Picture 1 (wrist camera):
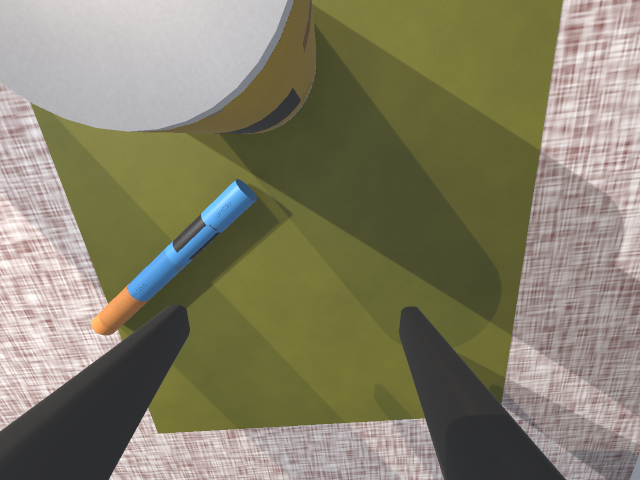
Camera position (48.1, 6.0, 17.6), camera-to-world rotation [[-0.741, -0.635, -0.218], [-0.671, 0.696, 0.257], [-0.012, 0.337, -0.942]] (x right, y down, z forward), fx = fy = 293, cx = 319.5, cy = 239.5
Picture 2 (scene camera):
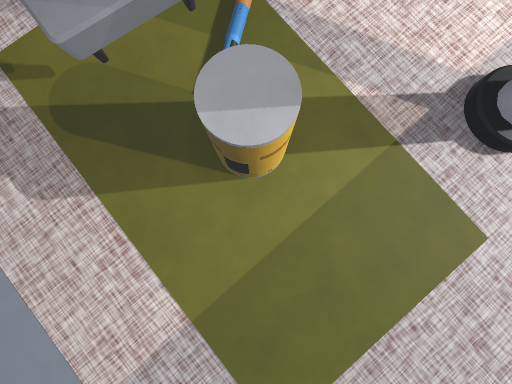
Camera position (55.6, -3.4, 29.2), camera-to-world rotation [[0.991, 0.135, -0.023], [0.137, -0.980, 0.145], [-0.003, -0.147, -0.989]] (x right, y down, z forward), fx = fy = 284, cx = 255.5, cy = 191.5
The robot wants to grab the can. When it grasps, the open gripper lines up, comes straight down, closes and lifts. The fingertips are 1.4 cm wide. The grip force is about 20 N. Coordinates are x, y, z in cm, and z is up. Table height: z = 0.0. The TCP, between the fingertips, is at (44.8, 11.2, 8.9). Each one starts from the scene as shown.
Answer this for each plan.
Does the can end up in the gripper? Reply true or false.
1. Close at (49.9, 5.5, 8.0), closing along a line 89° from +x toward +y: false
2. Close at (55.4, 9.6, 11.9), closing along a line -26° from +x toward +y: false
